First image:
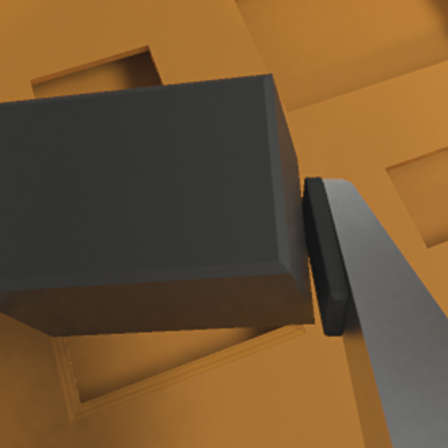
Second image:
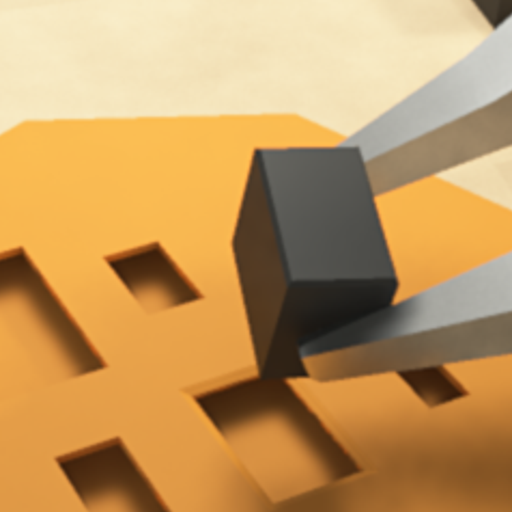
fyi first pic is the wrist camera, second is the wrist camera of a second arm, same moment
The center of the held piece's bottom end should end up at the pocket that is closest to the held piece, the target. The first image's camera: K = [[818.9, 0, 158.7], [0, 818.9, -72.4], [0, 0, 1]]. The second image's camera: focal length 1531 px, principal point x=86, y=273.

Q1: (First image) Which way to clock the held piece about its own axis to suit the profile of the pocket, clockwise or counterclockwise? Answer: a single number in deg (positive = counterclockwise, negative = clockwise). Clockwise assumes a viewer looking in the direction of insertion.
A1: 19
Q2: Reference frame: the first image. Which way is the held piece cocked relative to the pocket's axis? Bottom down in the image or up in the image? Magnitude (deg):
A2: Up, 4°
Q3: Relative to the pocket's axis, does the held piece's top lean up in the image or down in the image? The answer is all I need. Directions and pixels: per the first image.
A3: Down
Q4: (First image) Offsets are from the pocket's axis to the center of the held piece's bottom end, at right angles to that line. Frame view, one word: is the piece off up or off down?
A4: down
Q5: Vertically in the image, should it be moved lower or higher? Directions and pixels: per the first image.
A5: Higher
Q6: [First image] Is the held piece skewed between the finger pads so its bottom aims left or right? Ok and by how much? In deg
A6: Right, 14°
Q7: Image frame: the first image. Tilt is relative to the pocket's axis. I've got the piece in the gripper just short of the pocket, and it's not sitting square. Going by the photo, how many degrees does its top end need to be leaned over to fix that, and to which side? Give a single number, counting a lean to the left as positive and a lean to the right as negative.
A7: -13°
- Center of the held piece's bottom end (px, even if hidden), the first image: x=179, y=247
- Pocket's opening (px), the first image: x=164, y=293
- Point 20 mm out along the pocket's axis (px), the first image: x=164, y=251
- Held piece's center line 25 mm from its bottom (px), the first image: x=124, y=183
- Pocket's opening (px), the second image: x=275, y=429
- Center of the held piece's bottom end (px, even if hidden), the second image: x=294, y=310
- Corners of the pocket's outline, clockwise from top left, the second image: x=191, y=392, x=277, y=364, x=364, y=467, x=273, y=500
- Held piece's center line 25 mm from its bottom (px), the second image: x=323, y=218
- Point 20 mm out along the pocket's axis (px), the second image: x=284, y=348
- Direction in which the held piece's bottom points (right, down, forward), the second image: [-0.09, 0.63, 0.77]
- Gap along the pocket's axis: 0.027 m
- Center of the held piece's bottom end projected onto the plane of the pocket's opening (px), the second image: x=282, y=421
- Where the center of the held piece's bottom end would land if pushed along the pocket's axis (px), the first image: x=177, y=306
